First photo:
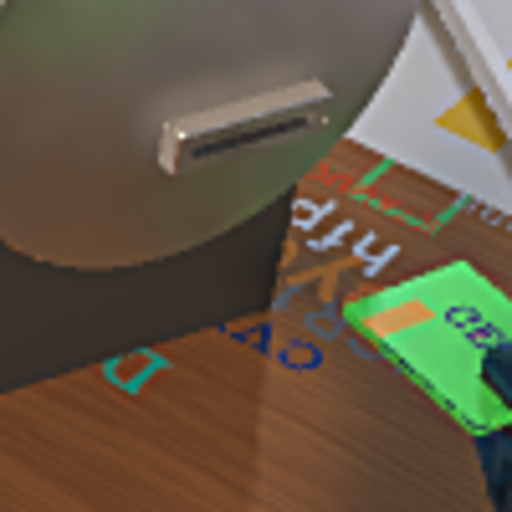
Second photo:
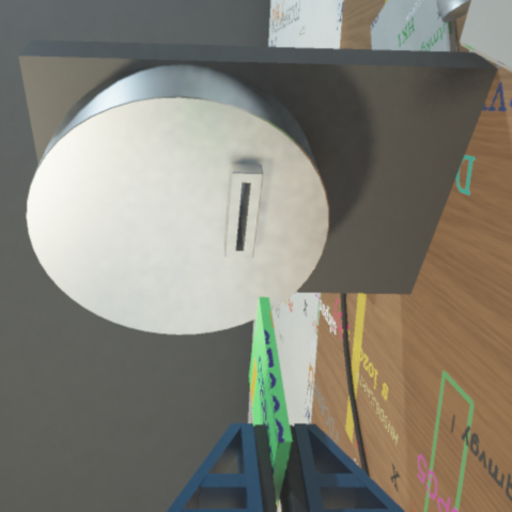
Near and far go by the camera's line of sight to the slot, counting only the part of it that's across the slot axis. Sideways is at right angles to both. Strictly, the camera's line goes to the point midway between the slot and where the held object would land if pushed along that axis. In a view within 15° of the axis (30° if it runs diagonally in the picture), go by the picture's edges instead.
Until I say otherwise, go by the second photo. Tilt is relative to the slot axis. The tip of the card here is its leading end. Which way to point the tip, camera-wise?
Toward the camera.

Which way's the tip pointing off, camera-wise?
Away from the camera.

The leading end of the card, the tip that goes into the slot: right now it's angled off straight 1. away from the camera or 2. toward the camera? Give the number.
1
